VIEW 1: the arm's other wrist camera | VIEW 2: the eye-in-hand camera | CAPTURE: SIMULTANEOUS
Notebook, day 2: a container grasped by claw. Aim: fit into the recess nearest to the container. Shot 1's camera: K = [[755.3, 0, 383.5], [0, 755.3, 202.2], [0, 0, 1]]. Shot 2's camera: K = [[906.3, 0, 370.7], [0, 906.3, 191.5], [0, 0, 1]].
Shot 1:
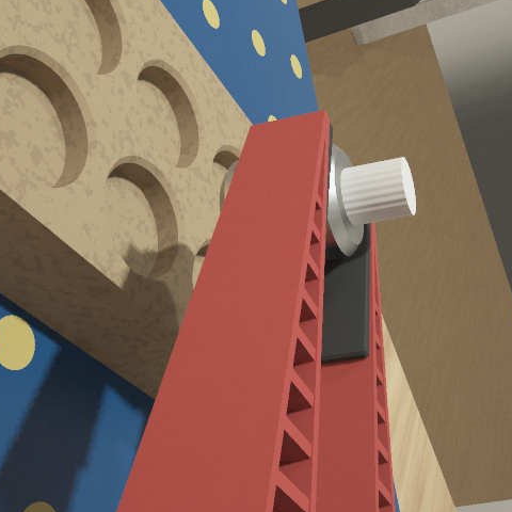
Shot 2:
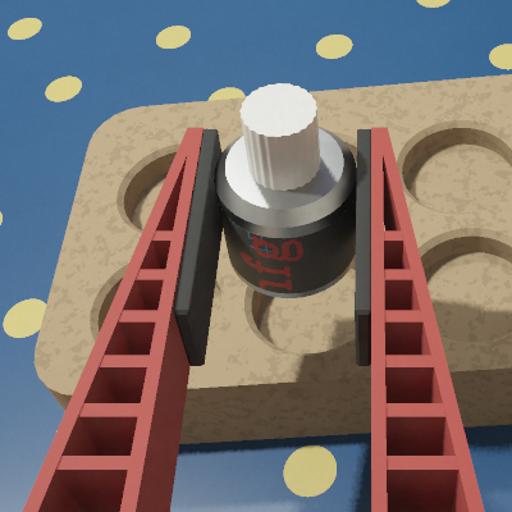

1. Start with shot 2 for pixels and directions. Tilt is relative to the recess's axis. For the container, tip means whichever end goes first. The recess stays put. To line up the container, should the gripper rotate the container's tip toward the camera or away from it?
Rotate the tip 1.7° toward the camera.
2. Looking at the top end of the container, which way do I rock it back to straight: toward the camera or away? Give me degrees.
Away from the camera, 1.7°
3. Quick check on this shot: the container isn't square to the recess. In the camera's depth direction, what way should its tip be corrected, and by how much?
Toward the camera, 1.7°
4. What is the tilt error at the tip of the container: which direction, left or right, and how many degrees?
Left, 5.8°
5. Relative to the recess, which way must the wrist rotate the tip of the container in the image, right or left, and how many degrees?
Right, 5.8 degrees
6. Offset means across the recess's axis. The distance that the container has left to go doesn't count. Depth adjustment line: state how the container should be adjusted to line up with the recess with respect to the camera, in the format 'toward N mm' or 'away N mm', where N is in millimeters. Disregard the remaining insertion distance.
away 6.5 mm
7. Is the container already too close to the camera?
Yes
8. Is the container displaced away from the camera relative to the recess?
No
